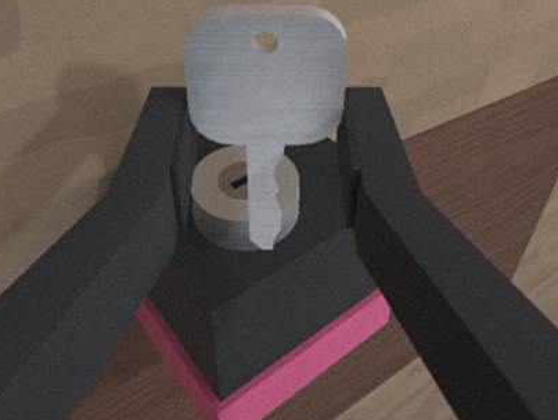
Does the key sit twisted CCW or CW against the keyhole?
It sits twisted 37° CW.
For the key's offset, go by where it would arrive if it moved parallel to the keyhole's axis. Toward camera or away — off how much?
24 mm toward the camera.
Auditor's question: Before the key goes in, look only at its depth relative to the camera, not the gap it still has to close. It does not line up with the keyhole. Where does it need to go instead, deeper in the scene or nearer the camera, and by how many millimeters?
Deeper in the scene, 24 mm
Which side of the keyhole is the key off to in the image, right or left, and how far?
Right, 5 mm
